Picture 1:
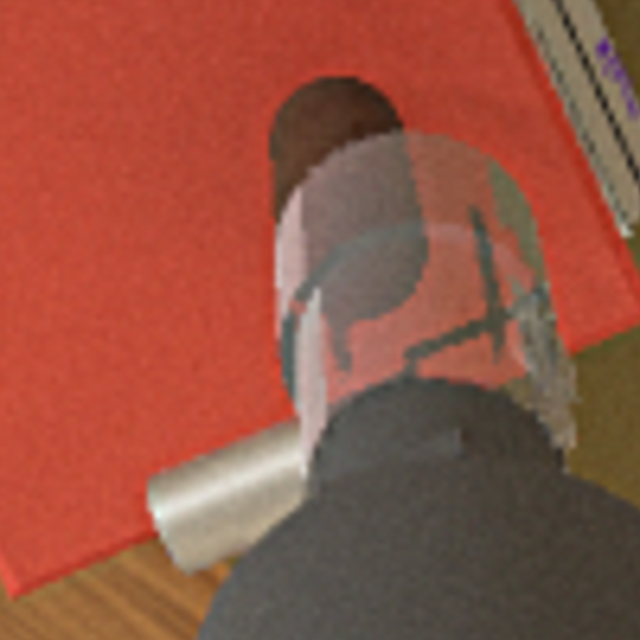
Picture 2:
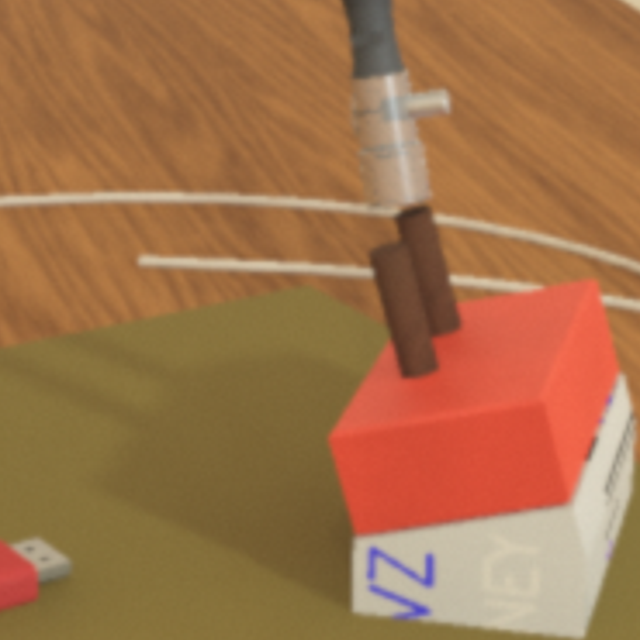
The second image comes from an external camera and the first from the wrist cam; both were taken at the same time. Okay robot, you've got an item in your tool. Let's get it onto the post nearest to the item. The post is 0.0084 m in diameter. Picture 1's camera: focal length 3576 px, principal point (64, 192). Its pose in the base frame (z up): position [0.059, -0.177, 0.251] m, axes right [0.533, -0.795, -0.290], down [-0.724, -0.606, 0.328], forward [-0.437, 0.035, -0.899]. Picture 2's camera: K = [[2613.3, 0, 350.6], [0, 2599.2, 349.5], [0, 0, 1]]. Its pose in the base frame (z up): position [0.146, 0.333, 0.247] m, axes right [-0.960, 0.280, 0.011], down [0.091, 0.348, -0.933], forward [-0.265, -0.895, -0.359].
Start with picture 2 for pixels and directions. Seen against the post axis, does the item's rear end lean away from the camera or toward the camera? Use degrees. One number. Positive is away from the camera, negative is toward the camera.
7
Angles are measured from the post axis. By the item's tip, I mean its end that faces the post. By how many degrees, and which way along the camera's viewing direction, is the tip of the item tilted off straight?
7° toward the camera
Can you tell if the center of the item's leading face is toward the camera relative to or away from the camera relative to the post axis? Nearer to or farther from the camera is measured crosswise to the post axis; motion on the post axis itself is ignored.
Away
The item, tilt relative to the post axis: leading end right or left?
Left
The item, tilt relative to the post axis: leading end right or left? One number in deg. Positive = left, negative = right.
6
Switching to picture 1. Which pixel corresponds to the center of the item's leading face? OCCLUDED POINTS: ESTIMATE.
(407, 251)
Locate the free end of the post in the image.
(351, 248)
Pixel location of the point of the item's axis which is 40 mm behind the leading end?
(451, 614)
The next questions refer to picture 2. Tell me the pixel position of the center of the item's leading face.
(398, 202)
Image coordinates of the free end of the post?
(412, 211)
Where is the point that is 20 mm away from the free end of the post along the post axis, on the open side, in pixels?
(389, 125)
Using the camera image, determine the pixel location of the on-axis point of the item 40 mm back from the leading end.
(370, 22)
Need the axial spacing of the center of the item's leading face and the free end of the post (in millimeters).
2.3 mm
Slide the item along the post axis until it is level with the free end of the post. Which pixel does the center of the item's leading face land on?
(401, 212)
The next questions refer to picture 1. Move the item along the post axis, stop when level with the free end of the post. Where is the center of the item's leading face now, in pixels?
(405, 241)
